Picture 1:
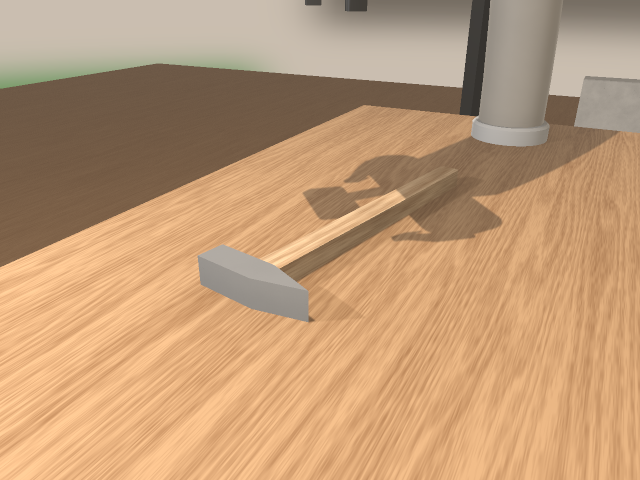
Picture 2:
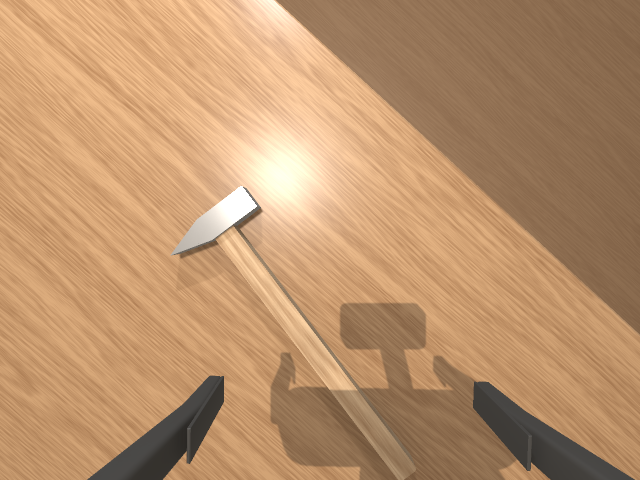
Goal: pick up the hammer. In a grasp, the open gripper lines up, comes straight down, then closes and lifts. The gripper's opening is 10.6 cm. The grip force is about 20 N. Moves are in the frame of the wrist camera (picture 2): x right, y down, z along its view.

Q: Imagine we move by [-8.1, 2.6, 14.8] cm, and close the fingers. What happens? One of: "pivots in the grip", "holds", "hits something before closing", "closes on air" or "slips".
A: hits something before closing

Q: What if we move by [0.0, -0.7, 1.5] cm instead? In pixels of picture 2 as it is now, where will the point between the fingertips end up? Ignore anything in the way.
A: [346, 363]

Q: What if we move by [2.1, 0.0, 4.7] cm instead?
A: [379, 356]

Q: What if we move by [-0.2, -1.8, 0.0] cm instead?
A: [343, 349]

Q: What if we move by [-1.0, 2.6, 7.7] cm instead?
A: [324, 381]
